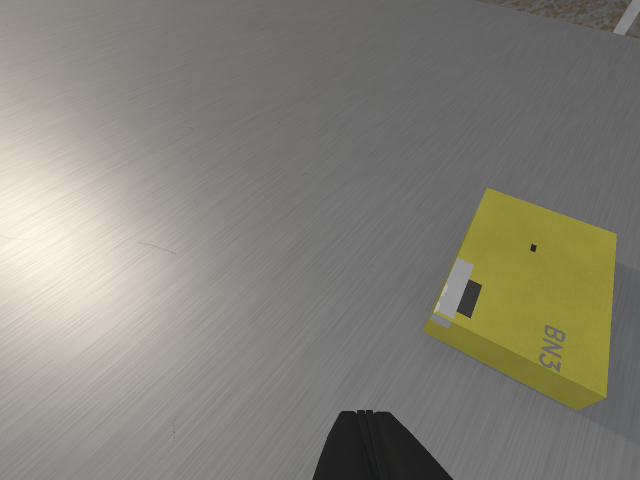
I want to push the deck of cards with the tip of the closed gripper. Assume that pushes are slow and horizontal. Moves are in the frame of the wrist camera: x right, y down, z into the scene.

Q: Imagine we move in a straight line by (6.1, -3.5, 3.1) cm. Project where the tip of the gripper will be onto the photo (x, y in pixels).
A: (502, 303)

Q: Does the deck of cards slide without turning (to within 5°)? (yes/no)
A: yes
